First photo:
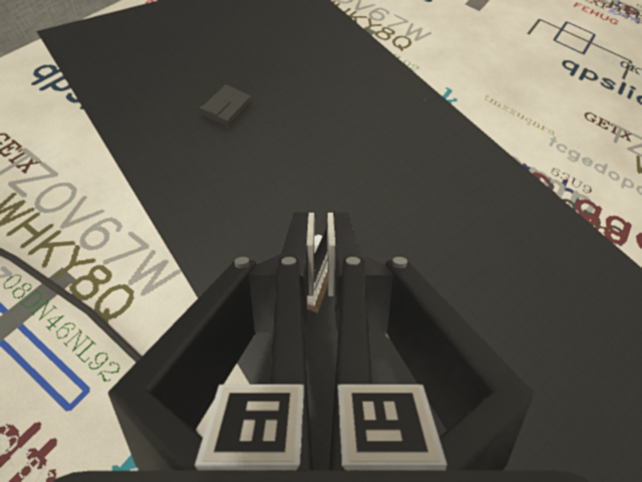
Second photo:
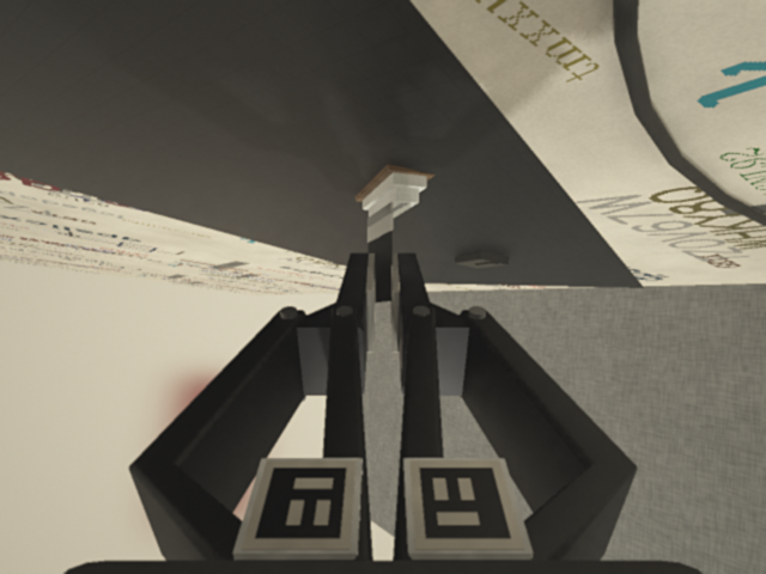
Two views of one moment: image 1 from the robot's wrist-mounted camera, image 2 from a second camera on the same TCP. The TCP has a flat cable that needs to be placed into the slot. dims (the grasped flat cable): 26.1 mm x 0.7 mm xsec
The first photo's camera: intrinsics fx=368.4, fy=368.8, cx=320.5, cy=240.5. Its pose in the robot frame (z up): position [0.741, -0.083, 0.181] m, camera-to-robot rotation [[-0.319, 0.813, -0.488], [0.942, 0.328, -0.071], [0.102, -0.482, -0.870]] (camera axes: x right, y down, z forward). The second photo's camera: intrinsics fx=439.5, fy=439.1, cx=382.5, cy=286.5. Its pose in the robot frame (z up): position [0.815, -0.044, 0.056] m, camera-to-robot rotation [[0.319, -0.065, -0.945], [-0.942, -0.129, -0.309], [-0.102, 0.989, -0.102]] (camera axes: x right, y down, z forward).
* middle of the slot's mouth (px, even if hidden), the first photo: [314, 263]
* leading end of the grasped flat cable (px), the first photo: [323, 268]
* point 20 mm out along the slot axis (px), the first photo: [314, 243]
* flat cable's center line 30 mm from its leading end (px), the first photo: [324, 238]
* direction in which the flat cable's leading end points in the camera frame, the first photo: [0.00, 0.51, 0.86]
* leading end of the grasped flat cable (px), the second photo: [379, 210]
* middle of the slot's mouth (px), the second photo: [391, 212]
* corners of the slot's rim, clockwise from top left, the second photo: [377, 219], [401, 203], [407, 203], [382, 219]
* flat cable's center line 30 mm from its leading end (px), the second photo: [379, 290]
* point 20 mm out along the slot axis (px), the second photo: [391, 263]
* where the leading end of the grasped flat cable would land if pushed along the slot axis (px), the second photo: [379, 210]
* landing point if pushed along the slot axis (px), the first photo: [323, 268]

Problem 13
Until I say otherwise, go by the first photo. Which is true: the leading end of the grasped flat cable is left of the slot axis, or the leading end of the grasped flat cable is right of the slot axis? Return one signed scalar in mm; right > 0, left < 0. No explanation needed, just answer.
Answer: +4.6

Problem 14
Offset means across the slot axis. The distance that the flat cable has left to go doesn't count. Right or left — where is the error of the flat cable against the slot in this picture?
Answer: Right

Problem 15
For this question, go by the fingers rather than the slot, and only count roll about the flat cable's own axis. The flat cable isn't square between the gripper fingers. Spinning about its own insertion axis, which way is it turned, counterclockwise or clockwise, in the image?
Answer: clockwise

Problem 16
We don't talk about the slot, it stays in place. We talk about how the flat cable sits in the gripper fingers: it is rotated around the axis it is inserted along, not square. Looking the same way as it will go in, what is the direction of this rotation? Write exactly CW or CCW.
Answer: CW

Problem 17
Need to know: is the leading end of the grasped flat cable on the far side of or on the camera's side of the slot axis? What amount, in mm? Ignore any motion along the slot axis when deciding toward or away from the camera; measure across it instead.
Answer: camera's side, 3.2 mm
